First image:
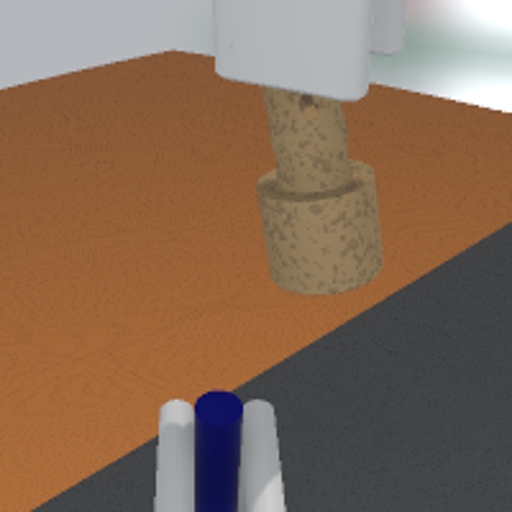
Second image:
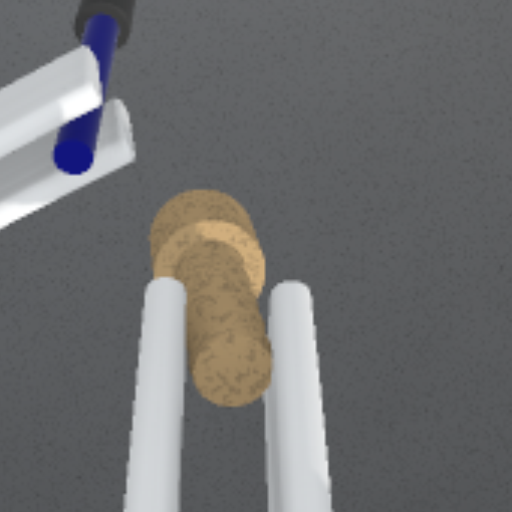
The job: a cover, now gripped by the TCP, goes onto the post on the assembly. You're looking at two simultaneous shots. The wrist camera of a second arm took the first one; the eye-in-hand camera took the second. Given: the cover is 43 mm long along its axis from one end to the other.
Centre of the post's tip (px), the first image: [218, 407]
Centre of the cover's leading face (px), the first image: [327, 269]
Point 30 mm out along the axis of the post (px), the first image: [223, 229]
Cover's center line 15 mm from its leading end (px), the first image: [314, 171]
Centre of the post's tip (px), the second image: [73, 157]
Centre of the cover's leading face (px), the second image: [201, 237]
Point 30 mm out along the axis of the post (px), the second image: [48, 270]
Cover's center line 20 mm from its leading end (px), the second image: [214, 290]
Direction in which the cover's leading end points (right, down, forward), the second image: [-0.07, -0.40, 0.91]
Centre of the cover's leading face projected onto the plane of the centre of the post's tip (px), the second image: [202, 194]
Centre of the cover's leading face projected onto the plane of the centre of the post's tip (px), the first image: [319, 331]

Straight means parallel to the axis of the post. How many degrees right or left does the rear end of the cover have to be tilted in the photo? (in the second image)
4.2° left.

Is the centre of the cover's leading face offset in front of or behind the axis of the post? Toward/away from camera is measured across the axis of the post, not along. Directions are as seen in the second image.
Behind

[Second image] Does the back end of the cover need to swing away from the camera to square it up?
Yes

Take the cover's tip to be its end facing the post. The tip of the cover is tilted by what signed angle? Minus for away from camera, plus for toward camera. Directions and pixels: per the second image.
-15.4°

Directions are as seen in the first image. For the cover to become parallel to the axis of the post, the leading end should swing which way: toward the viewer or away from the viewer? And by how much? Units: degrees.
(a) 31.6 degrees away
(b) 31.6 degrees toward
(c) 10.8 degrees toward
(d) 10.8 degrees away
d

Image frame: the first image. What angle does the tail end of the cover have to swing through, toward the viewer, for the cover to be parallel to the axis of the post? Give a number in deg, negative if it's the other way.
10.8

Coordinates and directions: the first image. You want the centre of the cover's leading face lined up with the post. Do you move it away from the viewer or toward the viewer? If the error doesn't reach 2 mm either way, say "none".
Toward

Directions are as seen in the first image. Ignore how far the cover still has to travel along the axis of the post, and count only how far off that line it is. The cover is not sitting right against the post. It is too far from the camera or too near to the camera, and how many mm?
Too far from the camera, by 17.8 mm.
